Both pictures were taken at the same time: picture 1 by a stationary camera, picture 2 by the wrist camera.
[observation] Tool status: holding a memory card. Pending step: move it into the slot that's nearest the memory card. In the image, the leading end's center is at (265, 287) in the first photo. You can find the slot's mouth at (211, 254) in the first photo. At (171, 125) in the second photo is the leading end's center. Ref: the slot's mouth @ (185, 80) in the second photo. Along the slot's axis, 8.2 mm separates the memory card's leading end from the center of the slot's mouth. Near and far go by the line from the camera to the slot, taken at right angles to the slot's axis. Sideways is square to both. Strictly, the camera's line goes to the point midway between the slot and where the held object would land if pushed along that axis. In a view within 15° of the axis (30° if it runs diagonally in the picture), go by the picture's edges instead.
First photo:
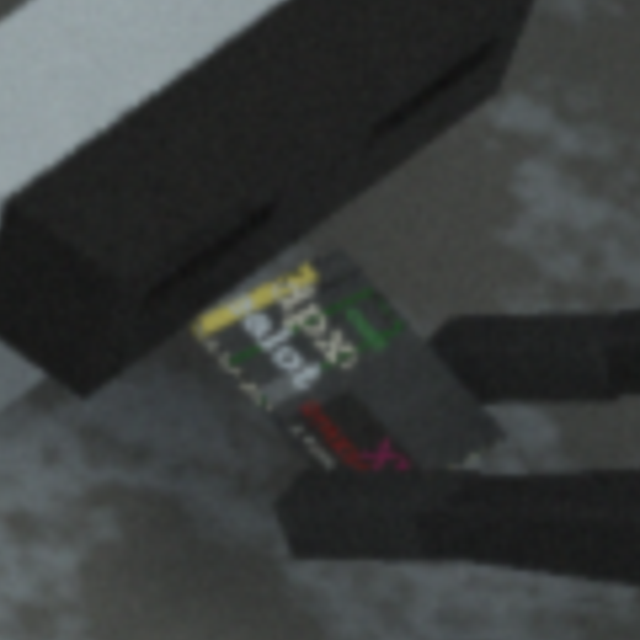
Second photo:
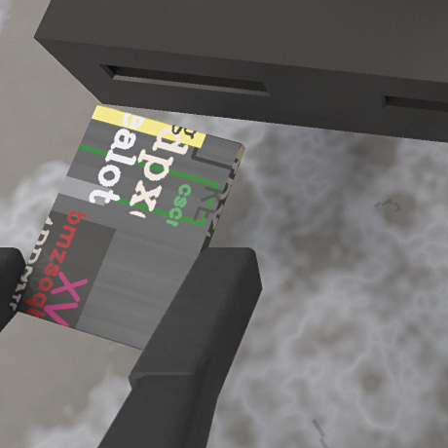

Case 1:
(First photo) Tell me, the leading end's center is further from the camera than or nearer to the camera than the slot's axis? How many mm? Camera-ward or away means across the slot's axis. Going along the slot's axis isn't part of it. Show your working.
The first photo: leading end at (265, 287), slot at (211, 254)
The second photo: leading end at (171, 125), slot at (185, 80)
Let g be the gap along the axis, d the offset away from the first photo's camera, and s the offset downward in the first photo
s ≈ -0.5 mm
In the first photo it looks 7.8 mm out along the axis: 0.95 g + 0.31 d = 7.8
In the second photo it looks 0.2 mm across the axis (right is positive): 0.96 d - 0.29 s = 0.2
Solving: g = 8.2 mm, d = 0.1 mm
Final answer: 0.1 mm further
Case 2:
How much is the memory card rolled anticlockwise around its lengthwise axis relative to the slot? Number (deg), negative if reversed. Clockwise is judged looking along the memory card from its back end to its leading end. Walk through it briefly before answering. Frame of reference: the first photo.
Across its leading end, its midline runs from (193, 323) to (337, 251)
Matched to the slot, that would run from (194, 323) to (336, 252)
So it's rolled about 1° anticlockwise
Final answer: +1
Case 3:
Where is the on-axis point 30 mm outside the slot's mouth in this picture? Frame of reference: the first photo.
(406, 388)
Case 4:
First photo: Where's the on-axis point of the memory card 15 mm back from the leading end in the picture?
(343, 375)
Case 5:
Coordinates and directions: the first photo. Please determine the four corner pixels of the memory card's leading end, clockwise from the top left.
(197, 318), (340, 246), (333, 256), (190, 328)
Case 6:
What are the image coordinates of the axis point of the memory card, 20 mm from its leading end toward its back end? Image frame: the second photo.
(120, 250)
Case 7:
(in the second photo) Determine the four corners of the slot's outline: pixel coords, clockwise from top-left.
(102, 65), (260, 83), (267, 94), (113, 77)
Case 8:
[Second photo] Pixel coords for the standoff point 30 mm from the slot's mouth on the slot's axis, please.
(123, 262)
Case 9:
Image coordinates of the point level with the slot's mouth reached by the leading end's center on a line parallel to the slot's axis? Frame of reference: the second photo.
(187, 79)
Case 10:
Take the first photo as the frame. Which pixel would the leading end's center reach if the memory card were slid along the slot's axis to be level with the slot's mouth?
(213, 251)
